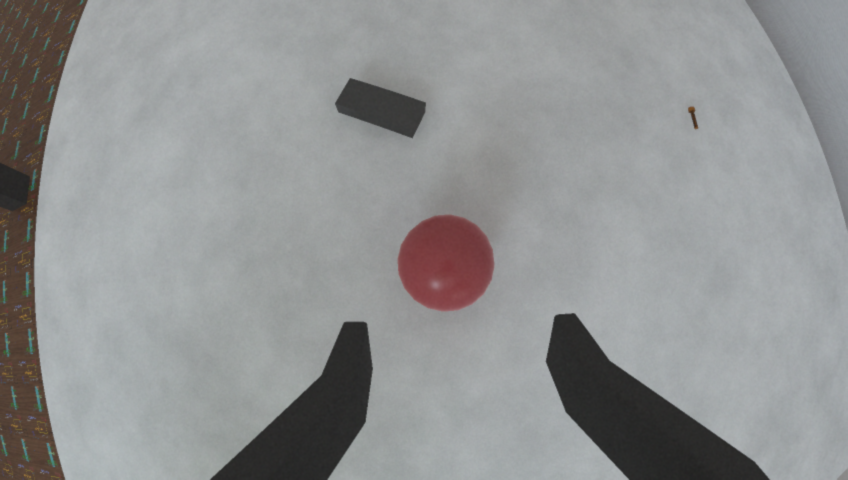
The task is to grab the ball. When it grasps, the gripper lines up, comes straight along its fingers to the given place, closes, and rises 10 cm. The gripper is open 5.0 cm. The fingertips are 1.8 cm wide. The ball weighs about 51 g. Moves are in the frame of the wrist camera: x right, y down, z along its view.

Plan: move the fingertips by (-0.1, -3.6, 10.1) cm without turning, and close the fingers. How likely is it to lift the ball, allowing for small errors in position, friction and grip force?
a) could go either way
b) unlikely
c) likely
a

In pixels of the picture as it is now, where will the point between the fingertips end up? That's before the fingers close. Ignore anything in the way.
(442, 226)

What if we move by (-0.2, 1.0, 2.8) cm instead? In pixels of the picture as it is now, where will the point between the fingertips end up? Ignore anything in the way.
(448, 351)

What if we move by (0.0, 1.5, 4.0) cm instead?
(451, 355)

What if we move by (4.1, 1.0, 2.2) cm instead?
(571, 352)

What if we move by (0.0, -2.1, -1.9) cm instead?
(471, 274)

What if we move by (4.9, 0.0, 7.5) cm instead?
(548, 300)

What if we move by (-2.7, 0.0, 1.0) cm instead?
(369, 336)

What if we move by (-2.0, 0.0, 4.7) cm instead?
(398, 313)

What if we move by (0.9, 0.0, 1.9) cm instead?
(485, 329)
